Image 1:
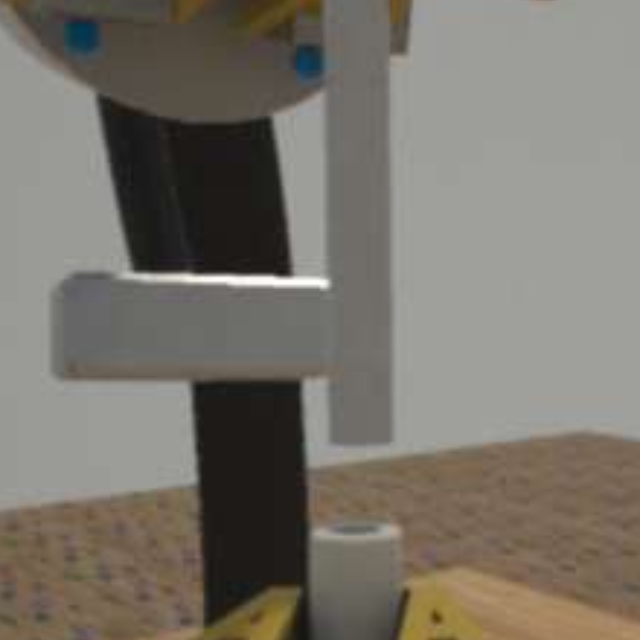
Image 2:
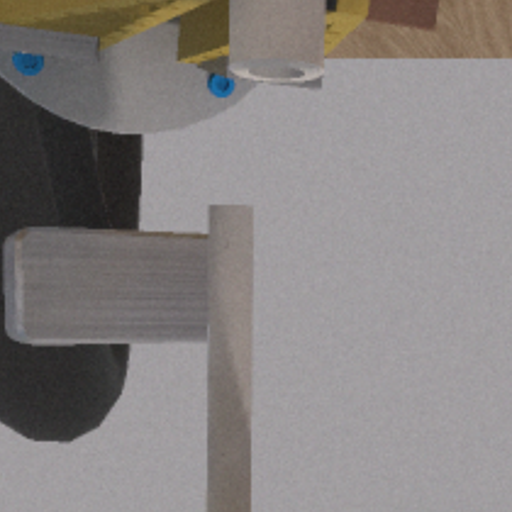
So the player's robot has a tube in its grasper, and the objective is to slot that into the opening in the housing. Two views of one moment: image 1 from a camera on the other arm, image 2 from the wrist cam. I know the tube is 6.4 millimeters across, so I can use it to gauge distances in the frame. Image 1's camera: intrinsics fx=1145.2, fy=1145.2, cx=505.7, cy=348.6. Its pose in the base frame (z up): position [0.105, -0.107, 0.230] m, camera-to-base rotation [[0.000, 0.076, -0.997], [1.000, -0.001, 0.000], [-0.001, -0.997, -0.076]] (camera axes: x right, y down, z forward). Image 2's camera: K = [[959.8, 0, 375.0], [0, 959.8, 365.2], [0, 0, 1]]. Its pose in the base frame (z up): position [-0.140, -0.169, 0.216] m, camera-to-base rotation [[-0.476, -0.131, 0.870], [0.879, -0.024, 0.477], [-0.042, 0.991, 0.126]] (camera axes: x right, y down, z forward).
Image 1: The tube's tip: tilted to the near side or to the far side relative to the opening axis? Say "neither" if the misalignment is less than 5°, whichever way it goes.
neither
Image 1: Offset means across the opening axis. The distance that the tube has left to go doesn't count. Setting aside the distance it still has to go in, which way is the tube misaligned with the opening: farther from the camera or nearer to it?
Nearer
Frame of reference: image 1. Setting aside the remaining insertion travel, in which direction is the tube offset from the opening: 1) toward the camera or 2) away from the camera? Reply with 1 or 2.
1
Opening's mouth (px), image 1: (355, 529)
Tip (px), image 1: (361, 442)
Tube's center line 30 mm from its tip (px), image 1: (357, 139)
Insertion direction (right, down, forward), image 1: [0.00, 1.00, 0.03]
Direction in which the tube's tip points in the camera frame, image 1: [0.01, 1.00, 0.01]
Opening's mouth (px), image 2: (276, 72)
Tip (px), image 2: (231, 206)
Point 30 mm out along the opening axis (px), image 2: (274, 330)
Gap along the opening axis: 14 mm
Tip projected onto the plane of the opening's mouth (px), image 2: (231, 110)
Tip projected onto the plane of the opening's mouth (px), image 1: (361, 578)
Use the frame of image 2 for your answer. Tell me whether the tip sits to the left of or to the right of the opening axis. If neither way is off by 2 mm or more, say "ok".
Left
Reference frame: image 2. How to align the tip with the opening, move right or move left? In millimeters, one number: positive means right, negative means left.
6
